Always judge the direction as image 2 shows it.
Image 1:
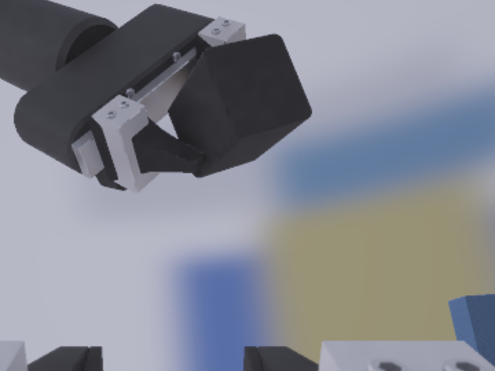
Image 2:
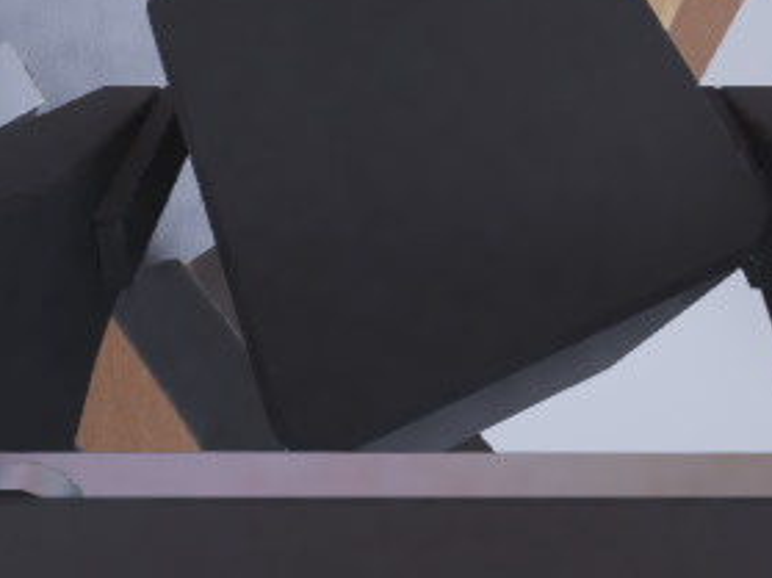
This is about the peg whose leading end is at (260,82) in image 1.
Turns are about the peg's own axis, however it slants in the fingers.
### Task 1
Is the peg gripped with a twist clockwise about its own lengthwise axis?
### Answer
No
